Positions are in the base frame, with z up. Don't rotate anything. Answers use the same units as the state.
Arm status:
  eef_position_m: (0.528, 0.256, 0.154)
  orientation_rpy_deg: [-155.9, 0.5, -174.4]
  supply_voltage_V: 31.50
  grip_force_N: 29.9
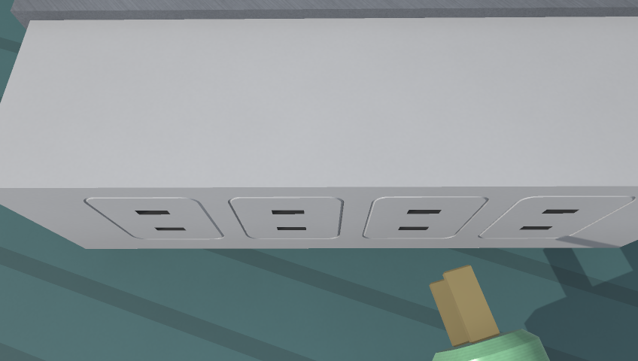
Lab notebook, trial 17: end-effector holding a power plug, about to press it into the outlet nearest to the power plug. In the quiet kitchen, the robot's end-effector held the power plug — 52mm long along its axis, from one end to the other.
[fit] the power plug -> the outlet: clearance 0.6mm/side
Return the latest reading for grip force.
29.9 N
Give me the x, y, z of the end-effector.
(0.528, 0.256, 0.154)
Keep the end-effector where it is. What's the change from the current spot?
(0.000, 0.000, 0.000)
